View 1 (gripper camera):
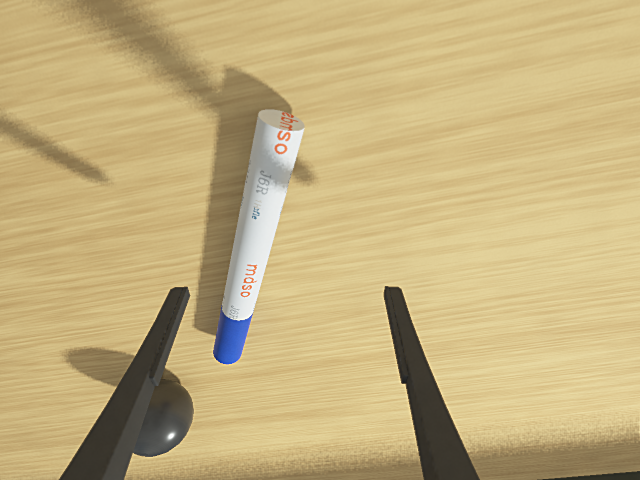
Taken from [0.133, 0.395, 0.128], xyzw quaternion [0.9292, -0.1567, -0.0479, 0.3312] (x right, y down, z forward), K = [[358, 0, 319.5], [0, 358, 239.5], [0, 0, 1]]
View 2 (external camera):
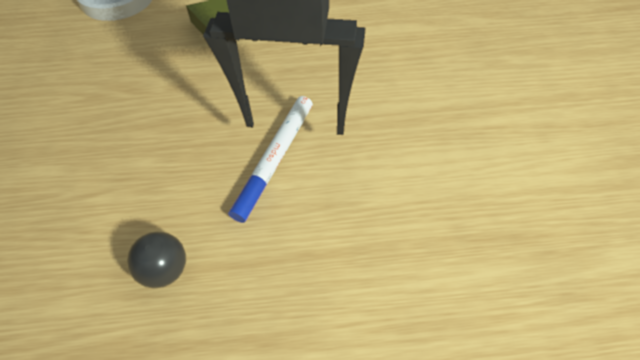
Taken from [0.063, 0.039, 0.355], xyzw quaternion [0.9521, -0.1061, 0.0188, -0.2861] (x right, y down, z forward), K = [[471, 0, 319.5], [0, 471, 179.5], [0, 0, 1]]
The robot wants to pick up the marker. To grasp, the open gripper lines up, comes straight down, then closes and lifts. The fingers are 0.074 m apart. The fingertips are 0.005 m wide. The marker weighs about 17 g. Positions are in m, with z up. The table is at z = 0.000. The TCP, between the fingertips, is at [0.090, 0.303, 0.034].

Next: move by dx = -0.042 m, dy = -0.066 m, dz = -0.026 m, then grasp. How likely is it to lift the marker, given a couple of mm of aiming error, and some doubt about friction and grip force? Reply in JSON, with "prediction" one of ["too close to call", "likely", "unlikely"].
{"prediction": "too close to call"}

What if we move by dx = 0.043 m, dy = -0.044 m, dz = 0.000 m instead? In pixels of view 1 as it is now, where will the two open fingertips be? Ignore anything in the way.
[333, 333] and [503, 332]

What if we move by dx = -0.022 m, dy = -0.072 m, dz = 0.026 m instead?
[217, 445] and [378, 443]

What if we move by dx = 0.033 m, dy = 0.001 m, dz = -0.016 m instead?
[272, 240] and [458, 240]
